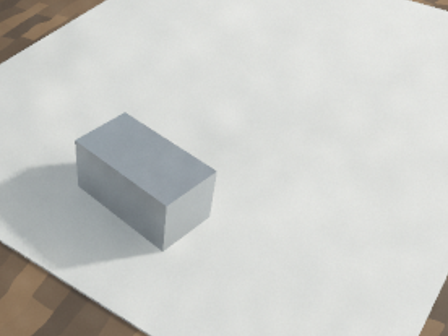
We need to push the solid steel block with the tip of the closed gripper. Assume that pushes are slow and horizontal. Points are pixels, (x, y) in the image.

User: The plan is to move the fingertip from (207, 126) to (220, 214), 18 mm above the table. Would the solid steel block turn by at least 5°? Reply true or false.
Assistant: true
